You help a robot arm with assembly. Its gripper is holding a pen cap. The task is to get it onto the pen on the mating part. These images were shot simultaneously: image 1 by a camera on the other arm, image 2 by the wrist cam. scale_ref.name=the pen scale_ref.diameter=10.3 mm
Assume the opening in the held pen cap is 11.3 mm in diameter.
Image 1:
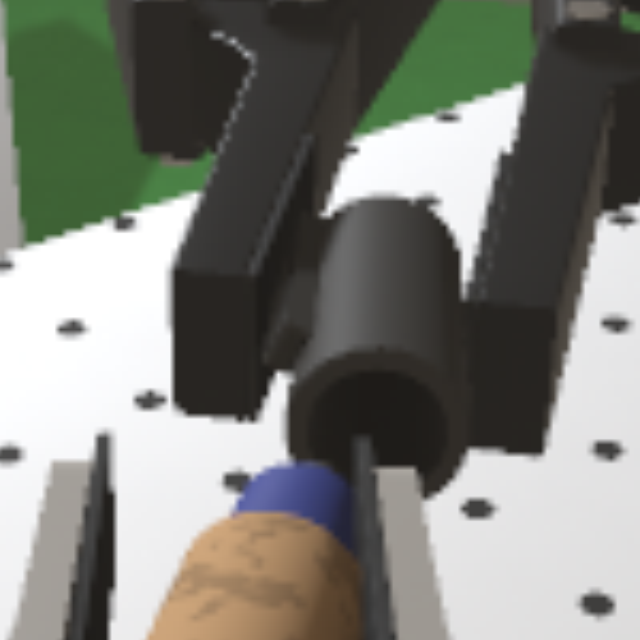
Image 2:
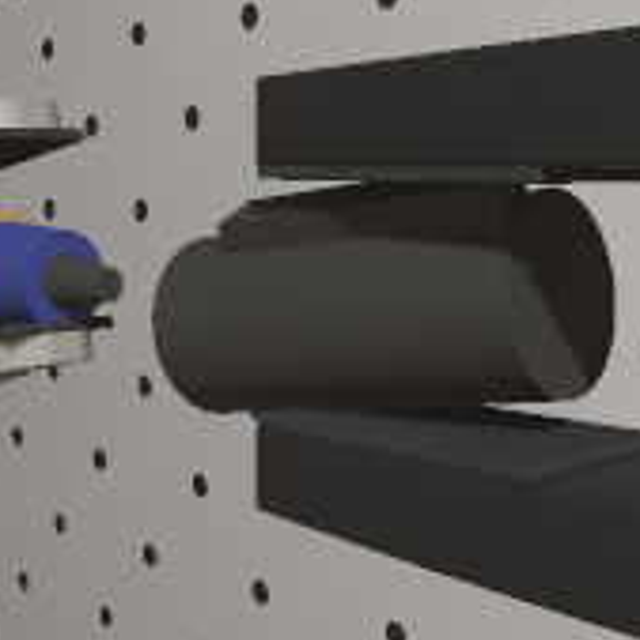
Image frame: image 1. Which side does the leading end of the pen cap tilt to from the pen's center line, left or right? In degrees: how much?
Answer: right, 8 degrees
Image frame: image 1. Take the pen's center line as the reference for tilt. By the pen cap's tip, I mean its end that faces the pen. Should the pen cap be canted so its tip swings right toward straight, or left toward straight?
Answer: Left
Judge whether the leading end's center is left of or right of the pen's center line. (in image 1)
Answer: right
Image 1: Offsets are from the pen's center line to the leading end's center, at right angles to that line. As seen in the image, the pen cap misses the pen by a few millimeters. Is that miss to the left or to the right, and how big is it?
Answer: To the right, 3.1 mm
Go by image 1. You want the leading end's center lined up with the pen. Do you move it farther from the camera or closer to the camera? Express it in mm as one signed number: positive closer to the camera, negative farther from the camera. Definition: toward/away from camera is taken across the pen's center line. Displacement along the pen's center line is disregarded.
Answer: 1.0
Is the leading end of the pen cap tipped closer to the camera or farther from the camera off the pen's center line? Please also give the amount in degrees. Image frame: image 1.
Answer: closer, 2 degrees
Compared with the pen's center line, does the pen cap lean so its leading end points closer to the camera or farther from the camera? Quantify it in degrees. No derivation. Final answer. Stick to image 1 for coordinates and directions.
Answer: closer, 2 degrees
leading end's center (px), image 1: (377, 433)
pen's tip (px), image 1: (318, 478)
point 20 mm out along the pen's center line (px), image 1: (362, 361)
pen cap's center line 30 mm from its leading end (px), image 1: (382, 282)
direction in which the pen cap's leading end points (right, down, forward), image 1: [-0.08, 0.44, -0.90]
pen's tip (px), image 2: (110, 285)
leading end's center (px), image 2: (215, 325)
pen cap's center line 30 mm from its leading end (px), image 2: (521, 297)
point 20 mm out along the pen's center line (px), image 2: (279, 301)
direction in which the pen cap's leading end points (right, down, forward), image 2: [-0.75, 0.14, 0.65]
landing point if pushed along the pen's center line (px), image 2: (125, 314)
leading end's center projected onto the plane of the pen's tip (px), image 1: (353, 503)
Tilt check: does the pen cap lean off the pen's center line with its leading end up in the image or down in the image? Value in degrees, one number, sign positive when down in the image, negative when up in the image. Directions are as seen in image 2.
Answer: 8
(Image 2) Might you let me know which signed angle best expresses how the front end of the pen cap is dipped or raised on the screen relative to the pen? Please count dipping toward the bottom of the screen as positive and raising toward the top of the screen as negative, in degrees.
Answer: +8°
